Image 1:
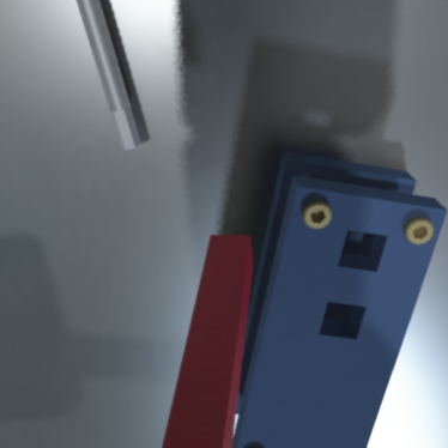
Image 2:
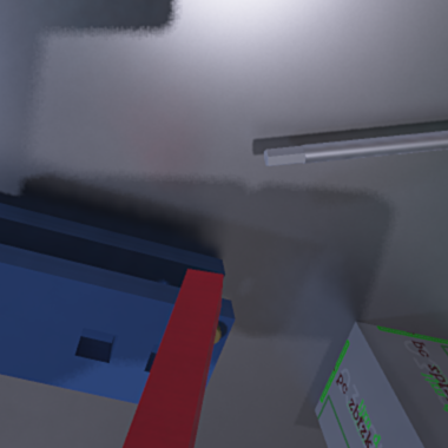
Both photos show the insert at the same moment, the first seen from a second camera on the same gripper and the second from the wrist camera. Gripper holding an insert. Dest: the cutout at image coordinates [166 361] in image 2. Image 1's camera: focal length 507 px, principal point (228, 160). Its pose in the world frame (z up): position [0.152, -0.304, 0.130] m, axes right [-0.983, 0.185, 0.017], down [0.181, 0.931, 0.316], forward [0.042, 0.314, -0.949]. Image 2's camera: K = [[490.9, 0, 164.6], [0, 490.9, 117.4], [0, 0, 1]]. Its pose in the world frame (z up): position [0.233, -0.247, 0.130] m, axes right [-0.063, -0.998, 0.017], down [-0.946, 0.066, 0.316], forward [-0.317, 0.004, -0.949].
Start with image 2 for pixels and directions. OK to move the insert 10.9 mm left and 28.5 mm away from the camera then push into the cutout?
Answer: Not yet. Swing the insert's rear end 12° right and 11° away from the camera, pivoting on its tip. Twist it 14° clockwise, as seen from its rear end. Then make that move, and slide it straight in.
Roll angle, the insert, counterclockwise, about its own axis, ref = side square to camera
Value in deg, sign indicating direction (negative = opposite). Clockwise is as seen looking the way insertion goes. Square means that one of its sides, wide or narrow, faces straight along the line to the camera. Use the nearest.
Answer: 10
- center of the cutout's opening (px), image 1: (362, 251)
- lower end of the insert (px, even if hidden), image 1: (232, 248)
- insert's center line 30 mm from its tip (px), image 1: (211, 374)
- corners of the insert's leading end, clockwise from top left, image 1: (213, 234), (248, 235), (250, 261), (217, 260)
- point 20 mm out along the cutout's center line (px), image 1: (390, 301)
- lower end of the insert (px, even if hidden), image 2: (204, 287)
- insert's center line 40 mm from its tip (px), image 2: (170, 412)
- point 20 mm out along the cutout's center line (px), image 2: (167, 430)
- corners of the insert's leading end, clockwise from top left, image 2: (190, 270), (221, 275), (218, 304), (188, 299)
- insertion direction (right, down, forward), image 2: [-0.02, -0.32, 0.95]
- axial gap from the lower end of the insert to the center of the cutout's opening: 7.6 mm
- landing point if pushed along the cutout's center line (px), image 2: (201, 267)
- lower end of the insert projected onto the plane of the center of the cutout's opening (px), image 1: (231, 232)
